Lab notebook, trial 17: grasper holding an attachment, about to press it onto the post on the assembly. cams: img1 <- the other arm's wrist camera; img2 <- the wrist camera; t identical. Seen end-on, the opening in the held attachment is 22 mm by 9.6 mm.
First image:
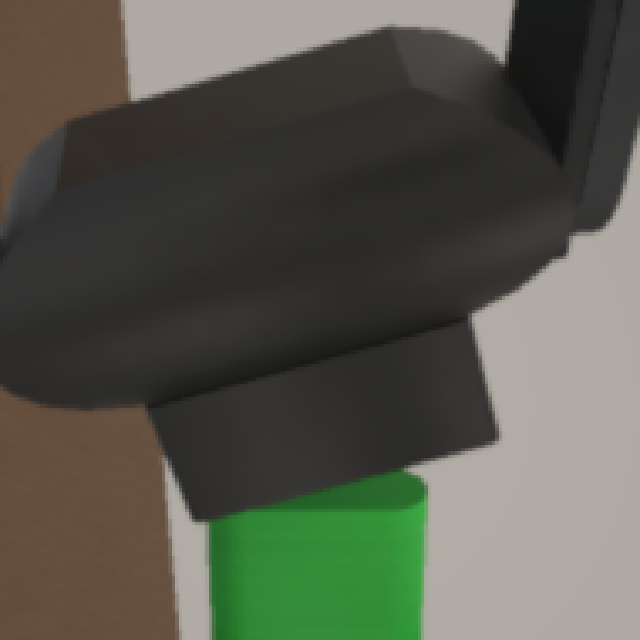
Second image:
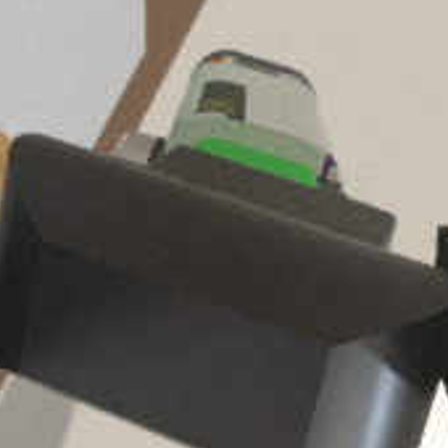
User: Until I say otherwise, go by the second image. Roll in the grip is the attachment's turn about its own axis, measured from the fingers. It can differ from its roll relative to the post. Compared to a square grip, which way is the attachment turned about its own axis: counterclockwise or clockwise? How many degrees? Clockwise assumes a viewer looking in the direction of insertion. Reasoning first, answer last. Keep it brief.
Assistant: Across its leading end, its midline runs from (162, 199) to (382, 276)
Square in the fingers, that would run from (160, 223) to (386, 251)
So it's rolled about 13° clockwise
Final answer: Clockwise, 13°
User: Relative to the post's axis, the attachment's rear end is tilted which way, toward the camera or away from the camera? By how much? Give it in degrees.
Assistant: Away, 3°
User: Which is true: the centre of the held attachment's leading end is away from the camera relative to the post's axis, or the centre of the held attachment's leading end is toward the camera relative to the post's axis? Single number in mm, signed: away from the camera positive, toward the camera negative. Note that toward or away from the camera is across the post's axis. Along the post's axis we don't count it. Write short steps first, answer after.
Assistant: The second image: leading end at (269, 236), post at (250, 232)
The first image: leading end at (337, 436), post at (316, 488)
Let g be the gap along the axis, d the offset away from the second image's camera, and s the offset to the right in the second image
s ≈ 2.3 mm
In the second image it looks 0.5 mm out along the axis: 0.3 g + 0.95 d - 0.03 s = 0.5
In the first image it looks 4.7 mm out along the axis: 0.87 g - 0.47 d + 0.15 s = 4.7
Solving: g = 4.6 mm, d = -0.8 mm
Final answer: -0.8
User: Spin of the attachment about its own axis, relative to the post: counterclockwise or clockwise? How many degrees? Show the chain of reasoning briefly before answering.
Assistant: Across its leading end, its midline runs from (162, 199) to (382, 276)
Matched to the post, that would run from (164, 193) to (380, 282)
So it's rolled about 4° counterclockwise
Final answer: Counterclockwise, 4°
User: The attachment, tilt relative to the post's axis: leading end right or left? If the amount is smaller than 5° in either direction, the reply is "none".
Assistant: Right
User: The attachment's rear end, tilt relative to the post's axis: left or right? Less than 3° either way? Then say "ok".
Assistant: Left
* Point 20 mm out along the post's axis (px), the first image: (316, 283)
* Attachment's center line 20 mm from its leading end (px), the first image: (275, 247)
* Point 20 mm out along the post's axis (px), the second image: (249, 289)
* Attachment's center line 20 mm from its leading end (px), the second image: (213, 303)
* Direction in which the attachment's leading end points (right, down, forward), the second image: [0.33, -0.17, 0.93]
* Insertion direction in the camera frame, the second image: [0.04, -0.13, 0.99]
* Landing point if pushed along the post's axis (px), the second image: (268, 225)
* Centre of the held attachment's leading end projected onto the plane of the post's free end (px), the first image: (337, 480)
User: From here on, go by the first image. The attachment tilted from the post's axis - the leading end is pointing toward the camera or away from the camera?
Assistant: Away
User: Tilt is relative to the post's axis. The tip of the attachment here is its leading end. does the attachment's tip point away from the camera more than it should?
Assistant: yes
